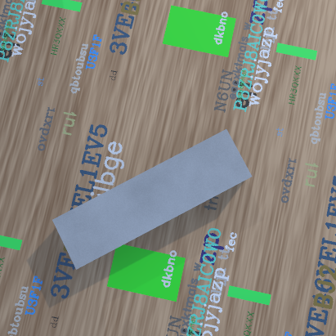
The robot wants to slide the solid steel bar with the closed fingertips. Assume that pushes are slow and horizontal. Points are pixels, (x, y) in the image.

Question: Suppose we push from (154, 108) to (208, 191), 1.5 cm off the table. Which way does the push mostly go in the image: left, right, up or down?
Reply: down

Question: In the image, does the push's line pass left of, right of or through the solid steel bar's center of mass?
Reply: Right of it

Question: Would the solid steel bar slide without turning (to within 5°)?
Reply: No
